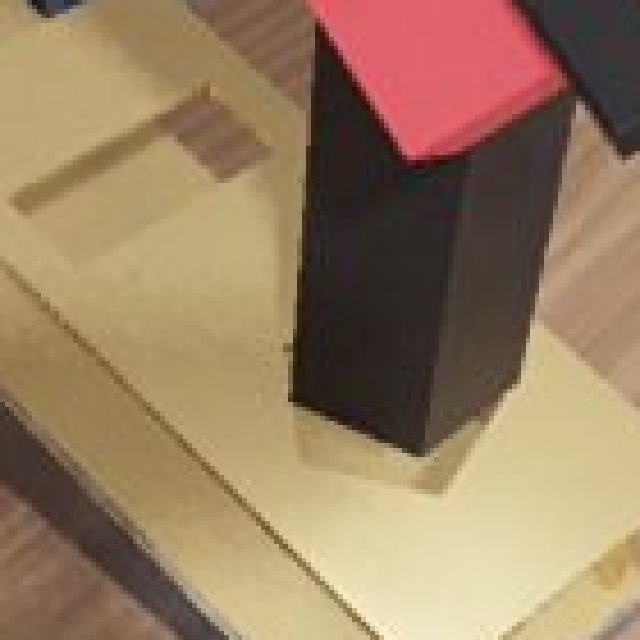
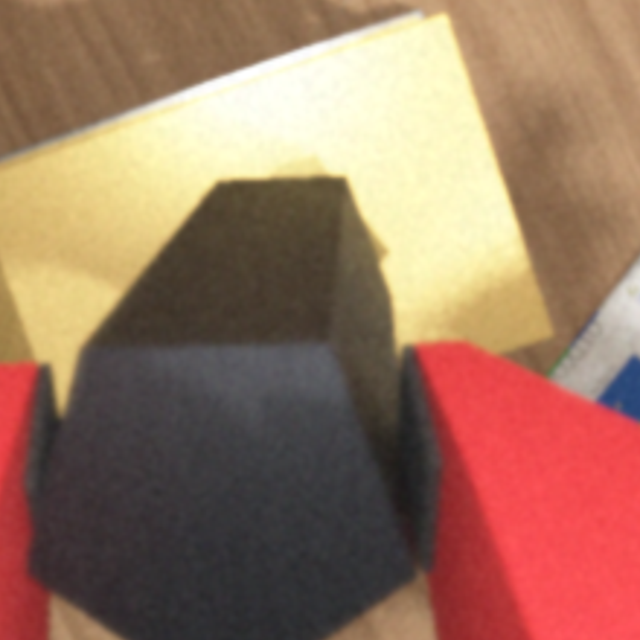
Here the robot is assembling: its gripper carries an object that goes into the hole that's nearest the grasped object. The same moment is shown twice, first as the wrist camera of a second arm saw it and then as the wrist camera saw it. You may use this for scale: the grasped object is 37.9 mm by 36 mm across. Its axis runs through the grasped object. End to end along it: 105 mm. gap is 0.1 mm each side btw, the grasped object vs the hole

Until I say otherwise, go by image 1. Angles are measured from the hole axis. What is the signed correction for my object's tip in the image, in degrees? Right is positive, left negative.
-5°
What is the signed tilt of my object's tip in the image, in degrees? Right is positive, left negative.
5°
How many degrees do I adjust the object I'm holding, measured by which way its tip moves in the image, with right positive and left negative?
-5°
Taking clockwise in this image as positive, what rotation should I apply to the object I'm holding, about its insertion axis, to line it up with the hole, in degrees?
-16°
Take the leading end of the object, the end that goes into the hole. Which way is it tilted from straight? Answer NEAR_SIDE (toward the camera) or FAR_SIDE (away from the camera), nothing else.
NEAR_SIDE
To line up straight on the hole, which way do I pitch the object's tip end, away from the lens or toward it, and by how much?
Away from the lens, 3°
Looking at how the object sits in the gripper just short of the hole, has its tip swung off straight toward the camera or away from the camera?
Its tip has swung 3° toward the camera.
